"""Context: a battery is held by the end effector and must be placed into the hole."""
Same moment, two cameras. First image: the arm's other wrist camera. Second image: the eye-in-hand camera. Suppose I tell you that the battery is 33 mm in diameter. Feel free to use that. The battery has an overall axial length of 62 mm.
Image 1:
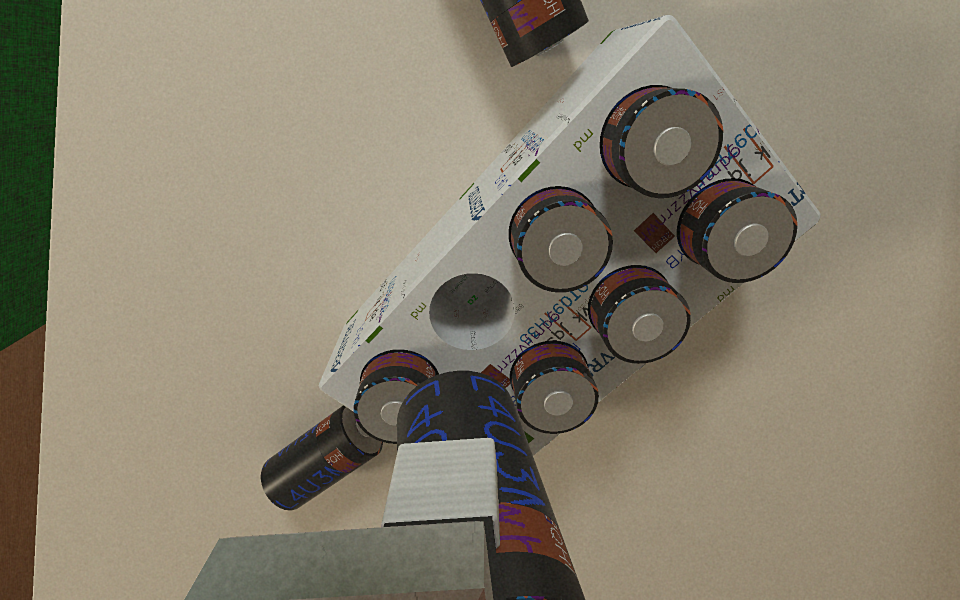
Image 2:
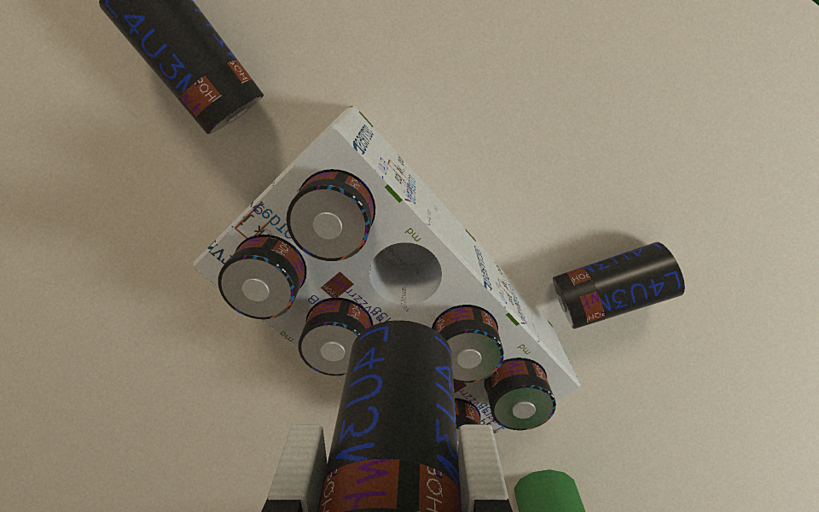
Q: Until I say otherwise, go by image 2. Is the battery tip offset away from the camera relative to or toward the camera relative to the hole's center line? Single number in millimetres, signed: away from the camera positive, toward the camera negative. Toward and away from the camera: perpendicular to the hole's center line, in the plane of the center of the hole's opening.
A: -7.0

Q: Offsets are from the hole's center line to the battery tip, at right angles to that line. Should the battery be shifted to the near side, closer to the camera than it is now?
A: No

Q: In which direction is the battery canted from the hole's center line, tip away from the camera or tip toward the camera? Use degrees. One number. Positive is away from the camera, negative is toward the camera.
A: -6

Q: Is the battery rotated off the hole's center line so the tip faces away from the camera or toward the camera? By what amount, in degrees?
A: Toward, 6°
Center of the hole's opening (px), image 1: (472, 313)
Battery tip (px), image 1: (456, 418)
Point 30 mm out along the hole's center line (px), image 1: (475, 352)
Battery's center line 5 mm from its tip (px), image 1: (458, 431)
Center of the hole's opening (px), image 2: (405, 275)
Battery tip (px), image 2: (401, 356)
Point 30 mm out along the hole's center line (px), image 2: (404, 312)
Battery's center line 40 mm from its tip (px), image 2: (392, 481)
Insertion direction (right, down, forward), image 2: [0.01, -0.47, 0.88]
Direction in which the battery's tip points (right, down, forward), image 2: [0.04, -0.56, 0.83]
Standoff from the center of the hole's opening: 64.1 mm
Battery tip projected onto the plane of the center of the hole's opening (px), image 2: (405, 262)
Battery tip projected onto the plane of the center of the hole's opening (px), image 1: (454, 314)

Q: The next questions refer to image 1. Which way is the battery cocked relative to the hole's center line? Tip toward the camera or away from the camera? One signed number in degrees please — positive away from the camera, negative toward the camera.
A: -1
